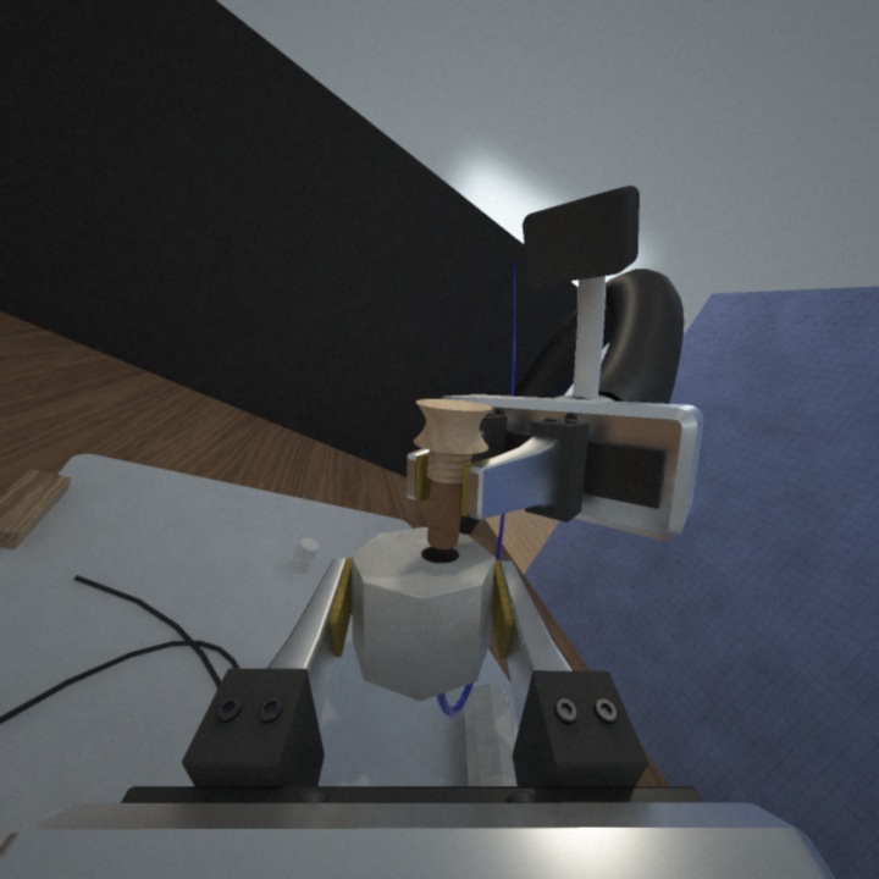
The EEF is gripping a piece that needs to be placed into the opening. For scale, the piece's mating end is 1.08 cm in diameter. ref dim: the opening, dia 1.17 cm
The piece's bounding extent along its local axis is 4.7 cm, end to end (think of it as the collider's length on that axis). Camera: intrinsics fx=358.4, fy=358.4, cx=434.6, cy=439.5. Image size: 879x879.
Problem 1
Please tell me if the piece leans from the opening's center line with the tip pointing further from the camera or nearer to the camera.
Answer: Further
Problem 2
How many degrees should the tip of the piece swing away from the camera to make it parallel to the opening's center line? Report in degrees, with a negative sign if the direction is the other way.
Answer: -4
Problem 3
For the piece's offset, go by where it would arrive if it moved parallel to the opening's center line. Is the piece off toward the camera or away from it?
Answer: away
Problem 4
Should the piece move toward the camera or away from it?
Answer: toward
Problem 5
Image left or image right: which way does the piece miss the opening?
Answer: Image right
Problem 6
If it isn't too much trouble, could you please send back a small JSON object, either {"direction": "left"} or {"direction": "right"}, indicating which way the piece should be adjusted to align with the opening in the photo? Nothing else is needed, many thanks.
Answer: {"direction": "left"}
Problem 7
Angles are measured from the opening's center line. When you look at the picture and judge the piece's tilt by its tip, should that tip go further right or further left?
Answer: The tip should go further right.
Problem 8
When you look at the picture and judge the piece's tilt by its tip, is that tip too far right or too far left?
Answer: The tip is too far left.
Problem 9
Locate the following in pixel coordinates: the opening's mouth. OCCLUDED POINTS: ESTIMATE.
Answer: (440, 554)
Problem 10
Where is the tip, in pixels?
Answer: (442, 541)
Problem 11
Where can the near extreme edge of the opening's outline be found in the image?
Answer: (439, 562)
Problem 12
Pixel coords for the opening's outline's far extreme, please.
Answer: (440, 546)
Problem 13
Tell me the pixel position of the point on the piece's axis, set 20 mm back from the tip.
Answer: (447, 486)
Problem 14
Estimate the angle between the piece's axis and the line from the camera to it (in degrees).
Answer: 61
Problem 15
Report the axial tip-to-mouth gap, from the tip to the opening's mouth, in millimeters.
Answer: 3.3
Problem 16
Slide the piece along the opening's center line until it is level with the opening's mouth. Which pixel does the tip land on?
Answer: (442, 550)
